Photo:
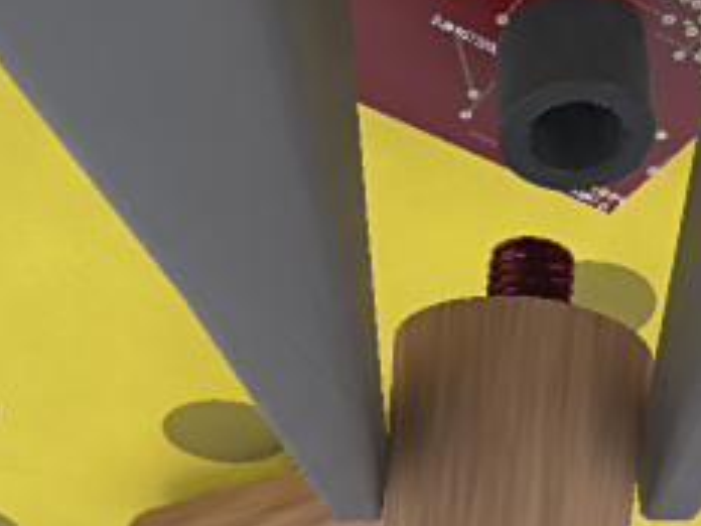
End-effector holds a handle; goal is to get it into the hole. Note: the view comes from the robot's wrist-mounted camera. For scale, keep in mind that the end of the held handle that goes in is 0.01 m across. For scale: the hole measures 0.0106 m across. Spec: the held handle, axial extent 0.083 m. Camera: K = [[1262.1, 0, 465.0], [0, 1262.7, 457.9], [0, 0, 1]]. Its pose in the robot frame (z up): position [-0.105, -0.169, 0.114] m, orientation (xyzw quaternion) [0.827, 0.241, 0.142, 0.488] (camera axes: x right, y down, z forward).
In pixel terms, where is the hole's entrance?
(575, 141)
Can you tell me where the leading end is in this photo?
(532, 256)
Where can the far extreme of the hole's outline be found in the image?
(576, 174)
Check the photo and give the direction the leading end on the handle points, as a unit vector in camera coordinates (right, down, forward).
[0.11, -0.94, 0.33]
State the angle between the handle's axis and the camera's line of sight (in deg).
61.3°
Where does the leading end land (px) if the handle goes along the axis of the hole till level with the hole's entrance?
(531, 212)
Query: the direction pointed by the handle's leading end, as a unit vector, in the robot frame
[0.00, 0.20, -0.98]
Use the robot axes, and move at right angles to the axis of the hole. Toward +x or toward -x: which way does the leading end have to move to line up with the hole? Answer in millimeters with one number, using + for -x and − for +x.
2.7
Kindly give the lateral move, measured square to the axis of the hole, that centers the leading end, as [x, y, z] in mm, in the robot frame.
[-2.7, 12.1, 0.0]
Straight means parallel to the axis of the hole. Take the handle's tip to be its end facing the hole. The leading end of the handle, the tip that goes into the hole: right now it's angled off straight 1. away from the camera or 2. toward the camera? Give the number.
2
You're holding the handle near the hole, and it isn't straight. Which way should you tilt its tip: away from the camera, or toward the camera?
away
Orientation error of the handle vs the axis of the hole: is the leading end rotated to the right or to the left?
Right
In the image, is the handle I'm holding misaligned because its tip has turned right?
Yes
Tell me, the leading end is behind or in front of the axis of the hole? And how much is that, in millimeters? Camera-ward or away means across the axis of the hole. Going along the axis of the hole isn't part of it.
Behind, 11.3 mm
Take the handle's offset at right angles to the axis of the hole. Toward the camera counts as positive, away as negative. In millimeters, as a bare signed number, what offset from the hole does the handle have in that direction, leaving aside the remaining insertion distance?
-11.3
